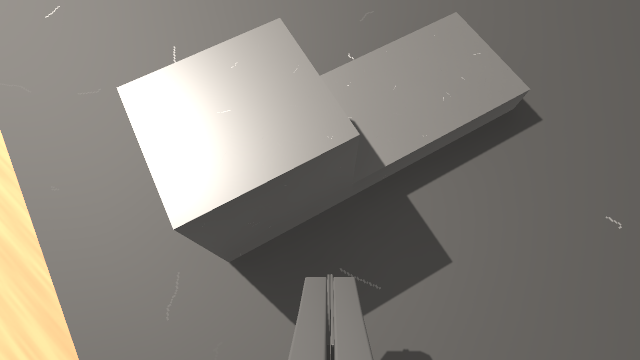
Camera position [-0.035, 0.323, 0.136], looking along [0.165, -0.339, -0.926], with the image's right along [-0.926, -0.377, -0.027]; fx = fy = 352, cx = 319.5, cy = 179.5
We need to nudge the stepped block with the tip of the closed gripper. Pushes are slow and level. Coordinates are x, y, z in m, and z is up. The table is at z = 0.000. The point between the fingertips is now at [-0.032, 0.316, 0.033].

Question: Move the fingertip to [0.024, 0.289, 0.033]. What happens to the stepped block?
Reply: It slides, and turns clockwise by about 25° (seen from above).

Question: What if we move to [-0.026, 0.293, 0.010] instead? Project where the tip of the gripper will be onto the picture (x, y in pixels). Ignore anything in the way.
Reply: [336, 232]

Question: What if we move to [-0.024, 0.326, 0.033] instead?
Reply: [291, 318]

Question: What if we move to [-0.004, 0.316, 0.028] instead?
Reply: [244, 260]

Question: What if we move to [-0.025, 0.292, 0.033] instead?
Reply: [337, 209]

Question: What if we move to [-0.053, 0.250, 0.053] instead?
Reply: [487, 89]
